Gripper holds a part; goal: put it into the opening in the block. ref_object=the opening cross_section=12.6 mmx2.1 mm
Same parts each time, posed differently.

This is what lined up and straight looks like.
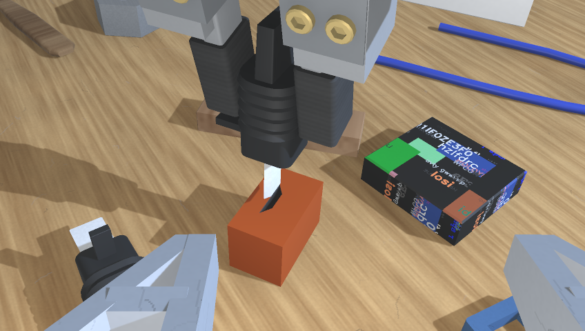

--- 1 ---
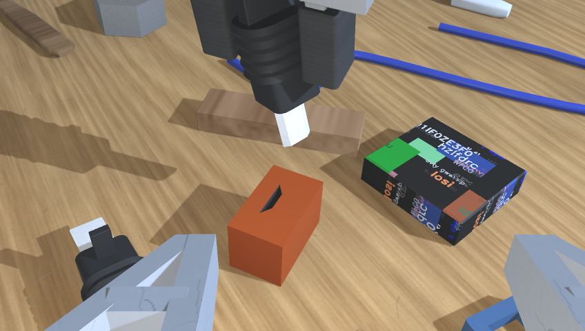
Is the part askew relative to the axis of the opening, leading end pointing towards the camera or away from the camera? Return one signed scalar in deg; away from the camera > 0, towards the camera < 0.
-2.2

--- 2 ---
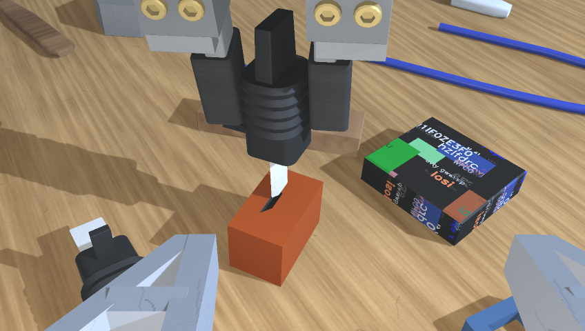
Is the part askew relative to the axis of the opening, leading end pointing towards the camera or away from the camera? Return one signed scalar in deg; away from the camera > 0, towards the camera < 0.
-1.7

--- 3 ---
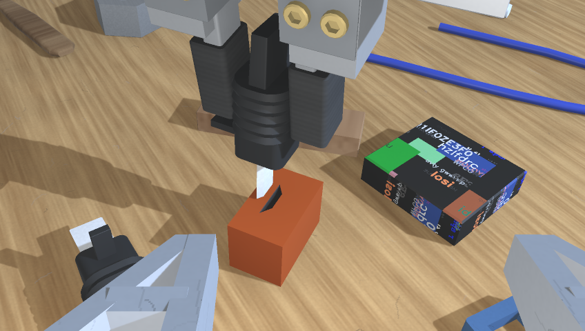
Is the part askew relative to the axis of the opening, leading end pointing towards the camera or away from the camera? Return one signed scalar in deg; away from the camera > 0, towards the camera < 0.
0.3

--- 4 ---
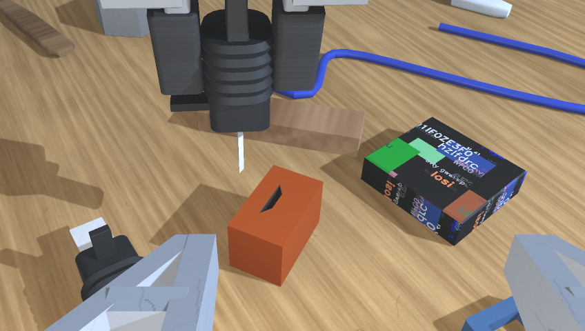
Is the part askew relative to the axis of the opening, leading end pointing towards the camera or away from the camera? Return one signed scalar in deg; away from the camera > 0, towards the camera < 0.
0.1

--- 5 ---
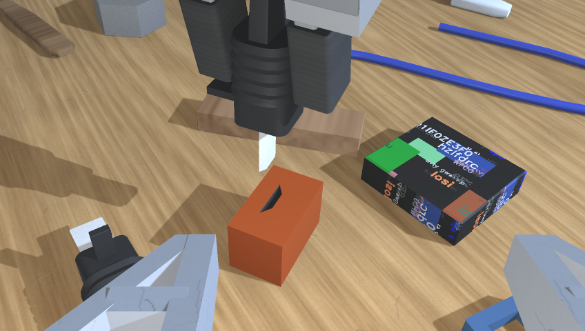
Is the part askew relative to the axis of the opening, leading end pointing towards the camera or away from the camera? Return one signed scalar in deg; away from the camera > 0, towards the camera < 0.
0.0
